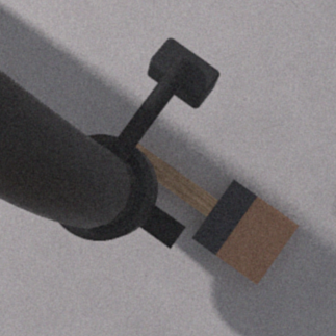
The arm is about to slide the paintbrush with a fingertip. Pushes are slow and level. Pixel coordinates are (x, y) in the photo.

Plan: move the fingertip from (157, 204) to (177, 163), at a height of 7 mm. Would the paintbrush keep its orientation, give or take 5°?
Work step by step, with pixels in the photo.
In the photo, it goes mostly up.
The center of mass is at (218, 212).
The push's line passes left of the center of mass.
Pushing up, left of the center of mass, turns it clockwise.
Answer: No.
